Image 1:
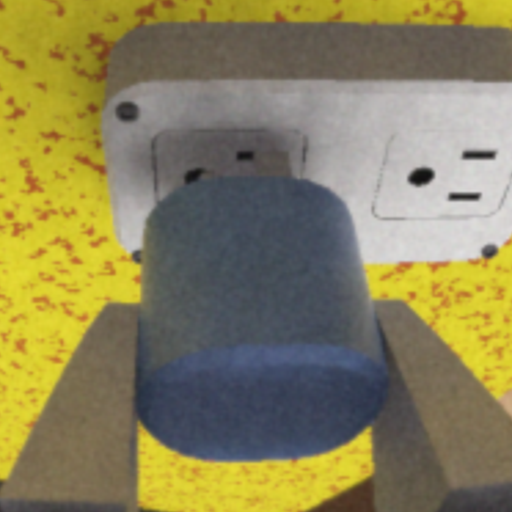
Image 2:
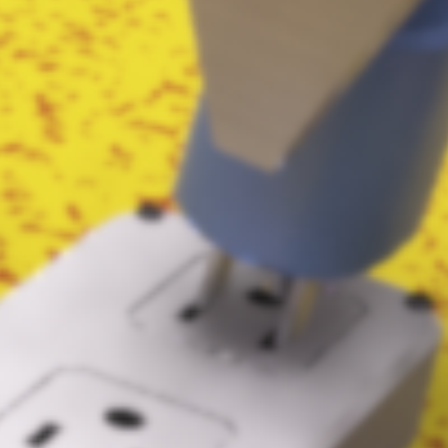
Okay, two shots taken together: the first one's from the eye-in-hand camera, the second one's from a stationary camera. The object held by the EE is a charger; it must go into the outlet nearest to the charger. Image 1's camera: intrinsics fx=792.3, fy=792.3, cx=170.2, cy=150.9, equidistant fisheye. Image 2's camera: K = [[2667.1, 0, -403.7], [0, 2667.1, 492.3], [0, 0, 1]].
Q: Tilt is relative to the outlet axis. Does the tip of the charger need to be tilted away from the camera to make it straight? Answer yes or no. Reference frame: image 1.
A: no
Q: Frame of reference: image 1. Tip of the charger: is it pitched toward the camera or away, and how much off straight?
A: Away, 6.2°
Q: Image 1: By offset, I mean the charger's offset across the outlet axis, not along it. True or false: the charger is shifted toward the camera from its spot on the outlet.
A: True
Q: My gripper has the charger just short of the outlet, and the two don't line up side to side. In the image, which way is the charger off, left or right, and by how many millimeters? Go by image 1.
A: Right, 2.6 mm
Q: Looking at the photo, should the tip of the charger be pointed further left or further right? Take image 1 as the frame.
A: It should be pointed further right.
